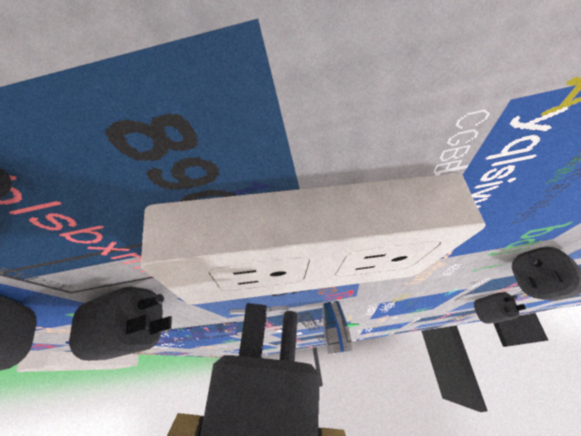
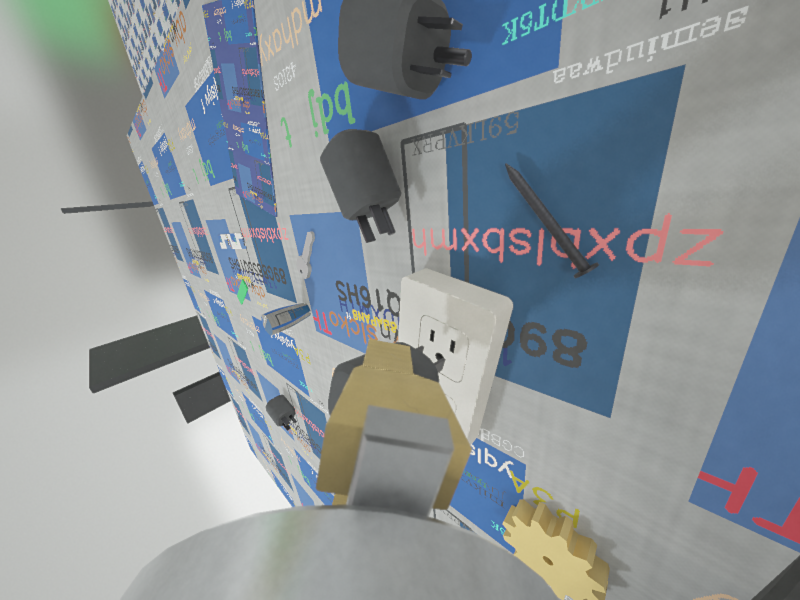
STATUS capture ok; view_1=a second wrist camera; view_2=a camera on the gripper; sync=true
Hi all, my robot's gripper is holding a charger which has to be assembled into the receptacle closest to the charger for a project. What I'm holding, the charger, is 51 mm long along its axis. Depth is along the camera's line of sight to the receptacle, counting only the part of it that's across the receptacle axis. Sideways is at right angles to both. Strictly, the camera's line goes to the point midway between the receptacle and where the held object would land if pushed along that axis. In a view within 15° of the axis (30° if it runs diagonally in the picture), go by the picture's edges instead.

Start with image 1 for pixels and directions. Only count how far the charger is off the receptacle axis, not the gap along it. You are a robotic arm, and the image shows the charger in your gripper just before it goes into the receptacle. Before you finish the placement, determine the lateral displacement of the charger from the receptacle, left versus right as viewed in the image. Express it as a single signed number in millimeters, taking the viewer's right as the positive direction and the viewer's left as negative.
+2.6 mm
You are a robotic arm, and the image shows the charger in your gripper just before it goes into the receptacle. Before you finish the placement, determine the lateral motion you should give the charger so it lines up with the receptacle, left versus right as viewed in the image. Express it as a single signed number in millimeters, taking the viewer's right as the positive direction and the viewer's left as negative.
-2.6 mm
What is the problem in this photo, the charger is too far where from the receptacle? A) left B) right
B
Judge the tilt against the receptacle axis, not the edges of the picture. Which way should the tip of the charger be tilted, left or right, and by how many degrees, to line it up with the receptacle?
Left, 13 degrees
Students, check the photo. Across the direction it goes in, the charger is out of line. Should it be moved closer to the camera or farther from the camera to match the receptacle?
Farther
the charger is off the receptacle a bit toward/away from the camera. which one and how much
toward, 2.3 mm
